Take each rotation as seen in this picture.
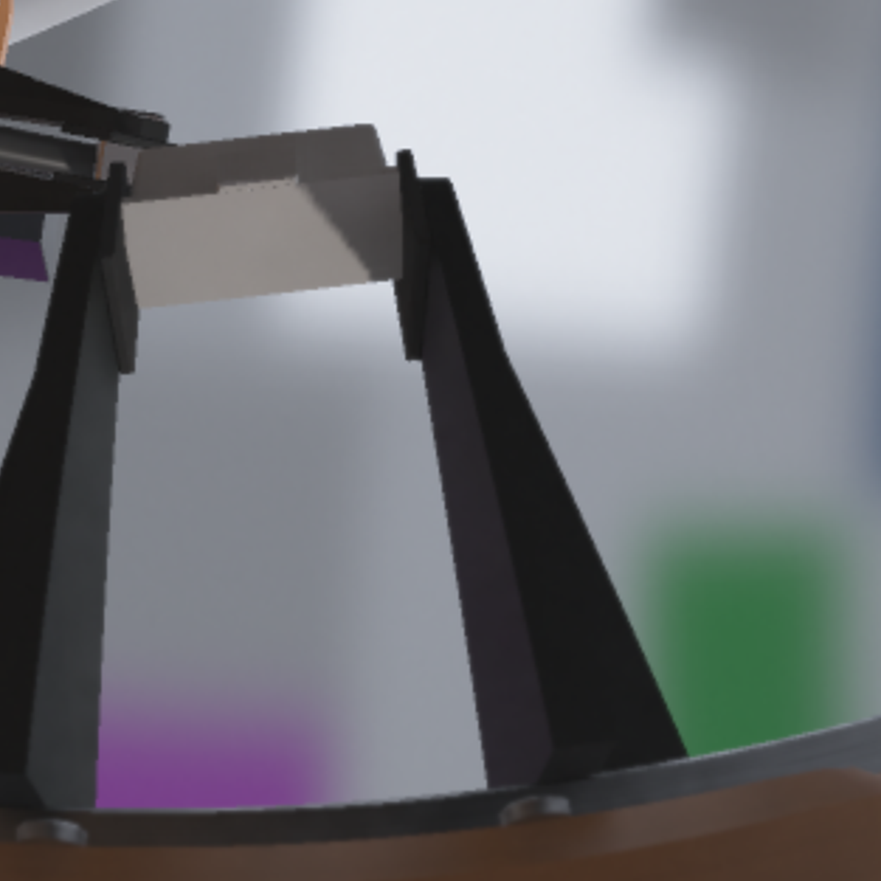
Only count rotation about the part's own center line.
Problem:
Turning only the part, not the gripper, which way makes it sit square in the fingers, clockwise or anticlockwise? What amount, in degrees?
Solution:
clockwise, 4°
